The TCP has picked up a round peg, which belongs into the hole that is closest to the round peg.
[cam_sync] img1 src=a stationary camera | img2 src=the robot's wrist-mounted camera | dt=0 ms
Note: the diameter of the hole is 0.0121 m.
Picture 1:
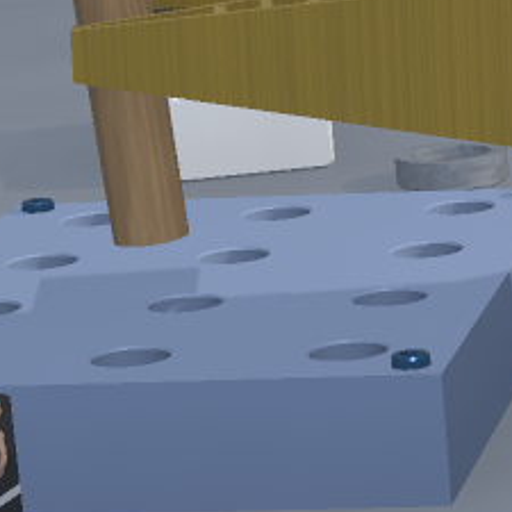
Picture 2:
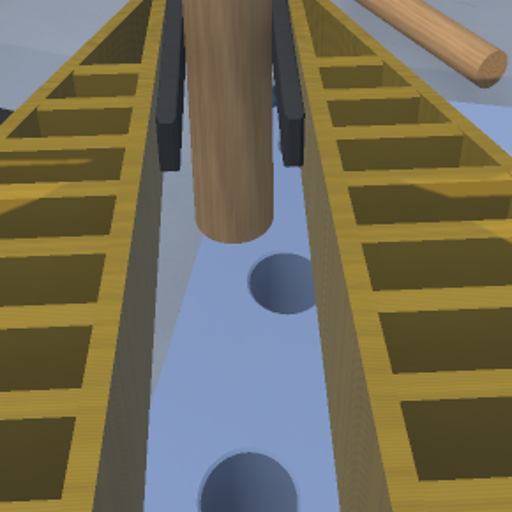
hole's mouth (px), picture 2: (286, 280)
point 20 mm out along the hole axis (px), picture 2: (287, 186)
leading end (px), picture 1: (151, 237)
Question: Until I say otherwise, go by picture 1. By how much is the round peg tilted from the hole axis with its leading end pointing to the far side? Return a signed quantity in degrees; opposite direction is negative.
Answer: 0
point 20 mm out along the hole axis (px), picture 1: (117, 228)
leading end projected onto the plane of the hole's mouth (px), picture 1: (164, 366)
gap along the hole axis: 19.9 mm
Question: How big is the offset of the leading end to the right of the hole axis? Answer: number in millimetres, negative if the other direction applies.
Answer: 4.9
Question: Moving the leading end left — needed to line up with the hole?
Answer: yes
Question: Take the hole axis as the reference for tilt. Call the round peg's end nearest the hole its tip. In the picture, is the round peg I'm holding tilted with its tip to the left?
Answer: No
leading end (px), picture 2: (234, 215)
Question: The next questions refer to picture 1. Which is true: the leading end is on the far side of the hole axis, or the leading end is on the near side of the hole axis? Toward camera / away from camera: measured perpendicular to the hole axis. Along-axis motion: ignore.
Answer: near side
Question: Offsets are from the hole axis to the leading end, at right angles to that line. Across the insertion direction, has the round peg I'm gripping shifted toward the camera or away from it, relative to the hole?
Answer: It has shifted toward the camera.
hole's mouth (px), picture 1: (130, 356)
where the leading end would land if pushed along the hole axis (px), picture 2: (237, 311)
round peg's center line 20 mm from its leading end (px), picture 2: (230, 97)
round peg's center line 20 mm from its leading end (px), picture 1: (130, 106)
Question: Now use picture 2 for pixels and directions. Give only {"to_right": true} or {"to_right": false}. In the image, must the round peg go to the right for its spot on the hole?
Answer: {"to_right": true}
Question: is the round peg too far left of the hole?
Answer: yes
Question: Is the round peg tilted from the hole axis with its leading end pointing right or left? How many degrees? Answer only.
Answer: 1° right
